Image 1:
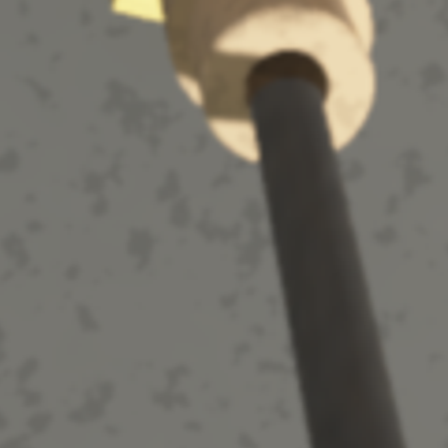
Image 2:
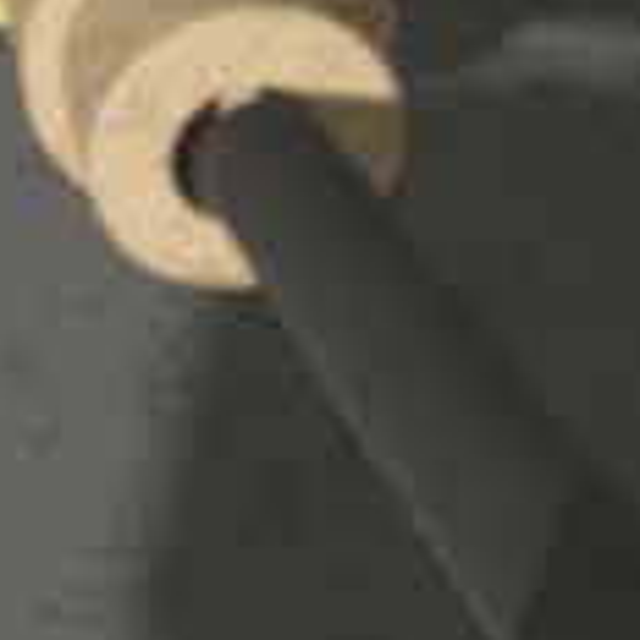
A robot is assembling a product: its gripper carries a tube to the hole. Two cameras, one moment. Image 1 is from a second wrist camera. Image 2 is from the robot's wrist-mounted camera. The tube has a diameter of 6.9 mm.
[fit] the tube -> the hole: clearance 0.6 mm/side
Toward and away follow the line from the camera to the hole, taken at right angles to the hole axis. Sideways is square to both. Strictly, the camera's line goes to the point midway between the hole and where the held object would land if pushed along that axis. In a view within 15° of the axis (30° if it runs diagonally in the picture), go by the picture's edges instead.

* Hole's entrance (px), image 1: (287, 88)
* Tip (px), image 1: (287, 108)
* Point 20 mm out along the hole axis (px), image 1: (321, 193)
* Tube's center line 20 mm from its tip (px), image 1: (318, 257)
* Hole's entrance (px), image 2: (246, 155)
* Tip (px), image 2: (263, 162)
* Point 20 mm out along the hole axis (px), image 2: (322, 352)
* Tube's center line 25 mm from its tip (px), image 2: (385, 323)
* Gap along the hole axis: 2 mm
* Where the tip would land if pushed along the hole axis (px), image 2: (255, 140)
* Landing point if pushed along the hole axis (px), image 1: (283, 97)

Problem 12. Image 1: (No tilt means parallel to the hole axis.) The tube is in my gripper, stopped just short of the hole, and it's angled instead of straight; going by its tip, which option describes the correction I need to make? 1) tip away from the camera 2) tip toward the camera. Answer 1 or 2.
1

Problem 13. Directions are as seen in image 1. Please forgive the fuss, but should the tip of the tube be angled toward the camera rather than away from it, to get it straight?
No

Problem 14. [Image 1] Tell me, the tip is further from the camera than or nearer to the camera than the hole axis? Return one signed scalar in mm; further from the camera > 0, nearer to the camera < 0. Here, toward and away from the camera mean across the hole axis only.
+1

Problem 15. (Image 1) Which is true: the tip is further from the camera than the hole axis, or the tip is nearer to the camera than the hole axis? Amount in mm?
Further, 1 mm

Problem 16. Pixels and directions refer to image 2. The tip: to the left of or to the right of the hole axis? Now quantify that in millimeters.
Right, 1 mm

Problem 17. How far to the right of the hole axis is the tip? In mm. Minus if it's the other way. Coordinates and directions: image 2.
+1
